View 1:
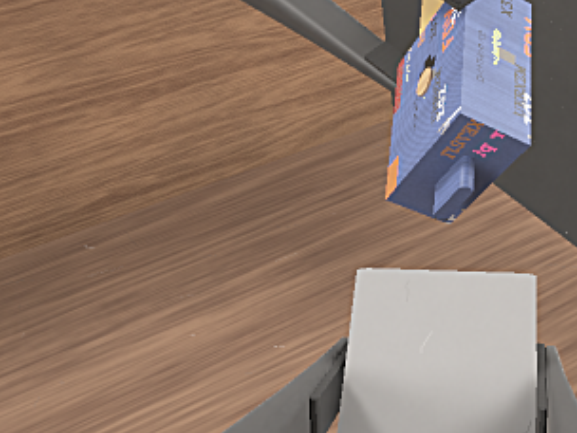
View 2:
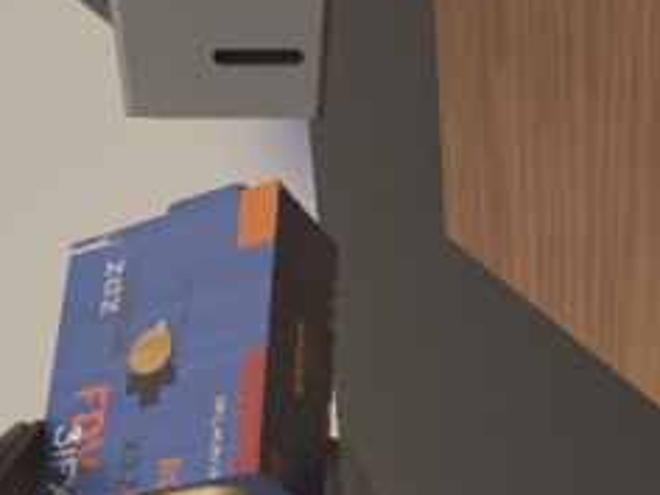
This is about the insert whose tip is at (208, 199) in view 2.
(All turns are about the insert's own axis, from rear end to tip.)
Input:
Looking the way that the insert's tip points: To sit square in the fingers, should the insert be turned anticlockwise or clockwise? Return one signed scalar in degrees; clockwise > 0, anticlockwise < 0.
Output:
30.9
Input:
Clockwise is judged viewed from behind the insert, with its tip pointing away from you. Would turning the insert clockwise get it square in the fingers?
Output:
Yes
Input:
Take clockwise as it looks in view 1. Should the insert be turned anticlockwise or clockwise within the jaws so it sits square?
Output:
Anticlockwise
